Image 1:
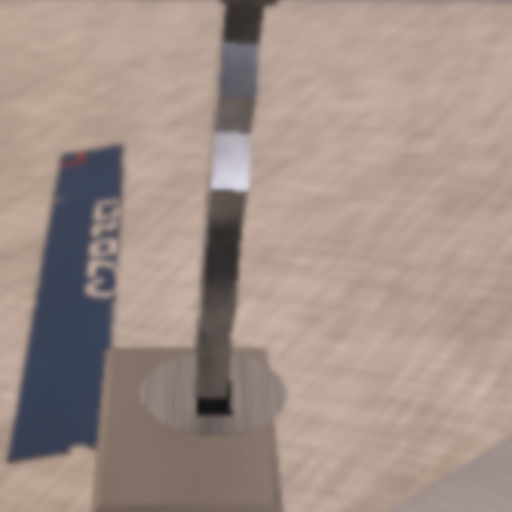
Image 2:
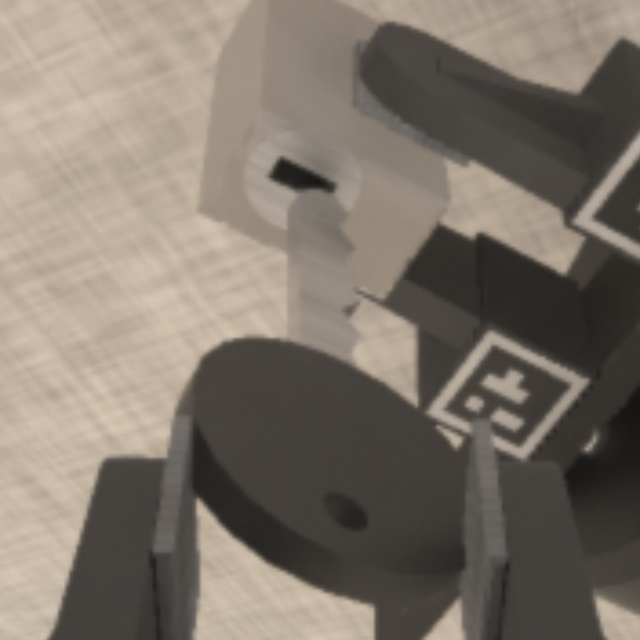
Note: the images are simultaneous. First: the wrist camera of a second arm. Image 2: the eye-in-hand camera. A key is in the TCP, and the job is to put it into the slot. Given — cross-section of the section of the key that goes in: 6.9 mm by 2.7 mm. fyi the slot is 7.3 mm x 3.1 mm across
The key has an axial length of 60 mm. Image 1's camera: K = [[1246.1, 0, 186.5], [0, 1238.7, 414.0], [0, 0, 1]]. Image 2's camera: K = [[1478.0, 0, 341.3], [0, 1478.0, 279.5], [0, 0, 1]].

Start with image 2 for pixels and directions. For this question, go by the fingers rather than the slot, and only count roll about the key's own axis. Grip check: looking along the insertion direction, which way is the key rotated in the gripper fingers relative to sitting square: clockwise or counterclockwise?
Clockwise

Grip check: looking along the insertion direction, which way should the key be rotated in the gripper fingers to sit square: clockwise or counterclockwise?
Counterclockwise

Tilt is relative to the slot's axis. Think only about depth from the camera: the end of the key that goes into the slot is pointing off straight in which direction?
Away from the camera

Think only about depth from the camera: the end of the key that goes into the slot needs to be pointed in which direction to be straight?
Toward the camera

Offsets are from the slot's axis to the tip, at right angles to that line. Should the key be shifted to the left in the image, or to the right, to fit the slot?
It should be shifted to the left.

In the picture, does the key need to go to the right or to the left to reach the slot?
It needs to go to the left.

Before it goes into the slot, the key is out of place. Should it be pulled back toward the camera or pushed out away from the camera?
Pulled back

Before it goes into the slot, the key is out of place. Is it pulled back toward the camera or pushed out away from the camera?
Pushed out

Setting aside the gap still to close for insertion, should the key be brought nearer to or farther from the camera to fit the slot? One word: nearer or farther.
nearer
